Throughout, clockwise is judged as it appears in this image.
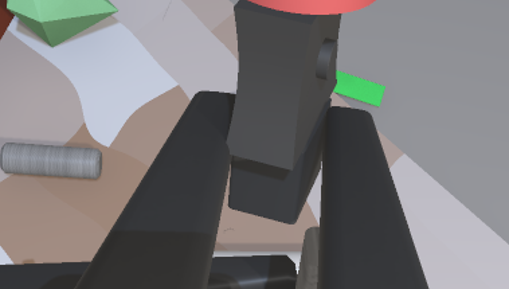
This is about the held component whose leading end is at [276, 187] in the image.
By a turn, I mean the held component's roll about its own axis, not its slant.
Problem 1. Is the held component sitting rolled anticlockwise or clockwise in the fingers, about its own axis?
clockwise

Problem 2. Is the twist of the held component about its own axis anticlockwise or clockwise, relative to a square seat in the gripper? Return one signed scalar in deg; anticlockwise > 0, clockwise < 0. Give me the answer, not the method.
-13.1
